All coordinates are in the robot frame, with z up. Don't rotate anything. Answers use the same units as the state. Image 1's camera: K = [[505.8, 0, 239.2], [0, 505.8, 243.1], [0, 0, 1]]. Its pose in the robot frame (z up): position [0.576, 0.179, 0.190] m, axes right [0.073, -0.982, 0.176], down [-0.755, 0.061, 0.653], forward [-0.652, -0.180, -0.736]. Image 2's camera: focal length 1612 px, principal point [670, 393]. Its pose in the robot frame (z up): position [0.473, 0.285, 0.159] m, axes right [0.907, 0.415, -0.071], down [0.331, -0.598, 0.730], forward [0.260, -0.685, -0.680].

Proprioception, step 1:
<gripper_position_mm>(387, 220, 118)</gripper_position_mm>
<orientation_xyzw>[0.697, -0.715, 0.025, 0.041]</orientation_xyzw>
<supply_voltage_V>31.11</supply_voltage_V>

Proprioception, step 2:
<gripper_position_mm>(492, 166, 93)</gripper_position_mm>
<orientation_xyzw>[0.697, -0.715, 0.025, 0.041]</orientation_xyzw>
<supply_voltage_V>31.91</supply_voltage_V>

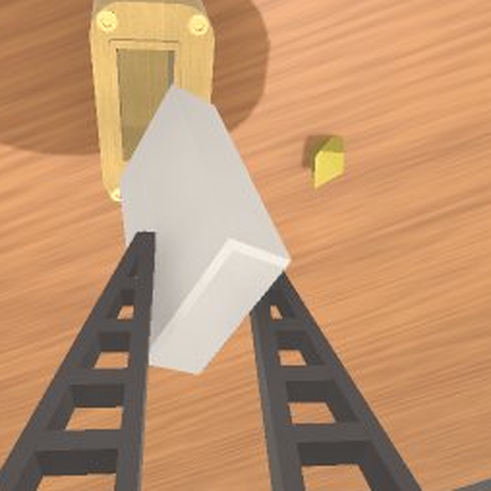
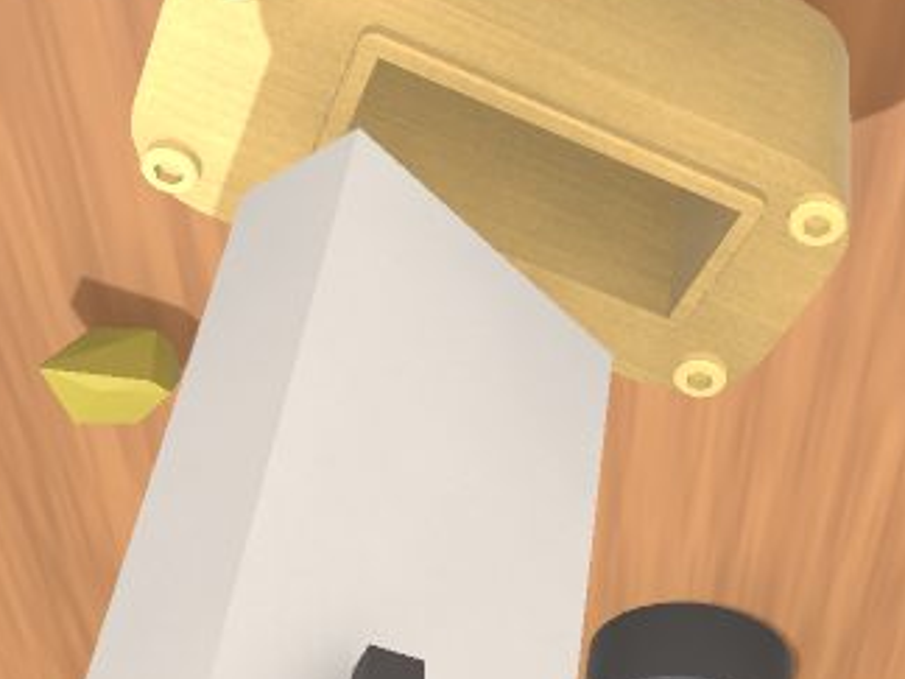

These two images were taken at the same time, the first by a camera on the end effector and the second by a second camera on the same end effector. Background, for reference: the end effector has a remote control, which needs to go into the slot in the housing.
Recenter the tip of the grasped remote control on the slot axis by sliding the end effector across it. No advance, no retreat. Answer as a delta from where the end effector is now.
(7, 5, 0)
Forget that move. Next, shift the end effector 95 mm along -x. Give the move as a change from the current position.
(-95, 0, 0)
